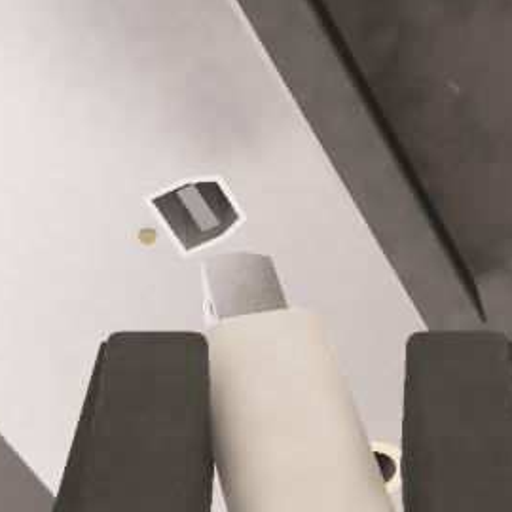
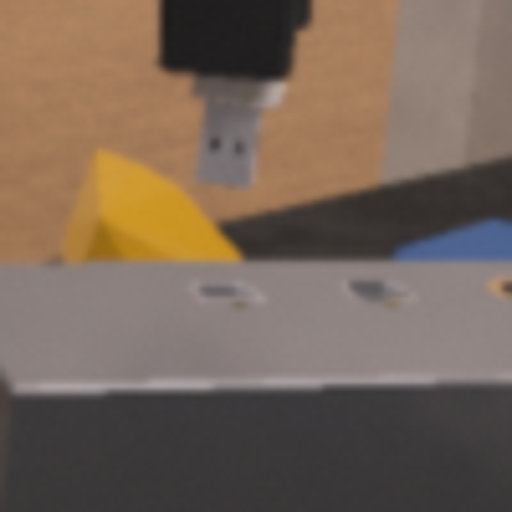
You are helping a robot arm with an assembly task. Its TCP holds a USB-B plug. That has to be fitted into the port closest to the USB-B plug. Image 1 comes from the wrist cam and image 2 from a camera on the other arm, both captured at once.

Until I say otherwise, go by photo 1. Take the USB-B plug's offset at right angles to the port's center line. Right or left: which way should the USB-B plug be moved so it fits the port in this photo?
left
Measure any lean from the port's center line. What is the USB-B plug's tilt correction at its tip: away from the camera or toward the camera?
The tip needs 2° away from the camera.
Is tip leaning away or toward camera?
toward
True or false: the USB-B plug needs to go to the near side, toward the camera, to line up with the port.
False
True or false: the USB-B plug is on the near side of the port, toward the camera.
True
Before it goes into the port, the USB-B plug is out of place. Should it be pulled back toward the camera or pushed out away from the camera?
Pushed out
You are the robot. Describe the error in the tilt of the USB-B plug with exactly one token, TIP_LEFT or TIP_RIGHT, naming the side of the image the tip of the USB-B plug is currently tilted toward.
TIP_LEFT
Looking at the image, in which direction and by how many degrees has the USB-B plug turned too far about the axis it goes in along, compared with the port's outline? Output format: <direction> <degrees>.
clockwise 26
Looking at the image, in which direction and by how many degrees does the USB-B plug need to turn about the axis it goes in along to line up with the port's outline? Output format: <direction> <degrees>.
counterclockwise 26
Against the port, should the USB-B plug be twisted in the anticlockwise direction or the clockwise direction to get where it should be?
anticlockwise
